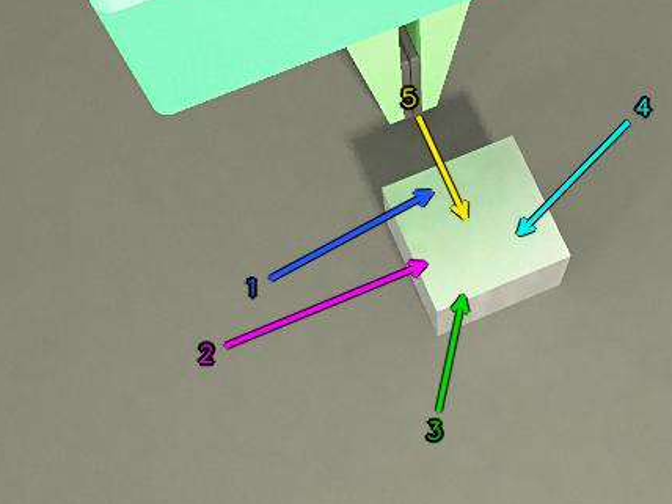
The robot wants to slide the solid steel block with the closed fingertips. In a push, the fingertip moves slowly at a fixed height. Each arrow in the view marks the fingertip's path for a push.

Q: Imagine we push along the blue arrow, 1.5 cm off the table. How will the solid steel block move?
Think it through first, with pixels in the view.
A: The push goes from (271, 278) to (430, 192).
In the view, it goes mostly right.
The center of mass is at (474, 238). Projected to the push's height, it's at (474, 233).
The push's line passes above the center of mass.
Pushing right, above the center of mass, turns it clockwise.
Answer: It slides, and turns clockwise by about 30° (seen from above).
